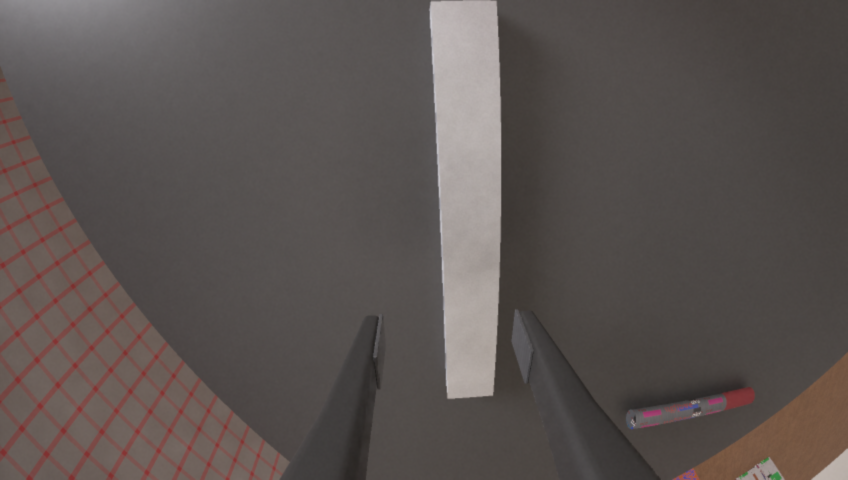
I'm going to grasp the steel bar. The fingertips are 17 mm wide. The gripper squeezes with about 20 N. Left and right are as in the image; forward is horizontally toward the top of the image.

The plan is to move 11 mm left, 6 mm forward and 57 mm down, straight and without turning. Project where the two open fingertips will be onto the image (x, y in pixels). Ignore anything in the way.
(371, 258) and (472, 256)

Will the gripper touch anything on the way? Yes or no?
Yes

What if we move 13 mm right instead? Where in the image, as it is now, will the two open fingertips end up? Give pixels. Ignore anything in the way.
(415, 329) and (542, 324)

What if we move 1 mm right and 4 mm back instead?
(387, 336) and (514, 332)
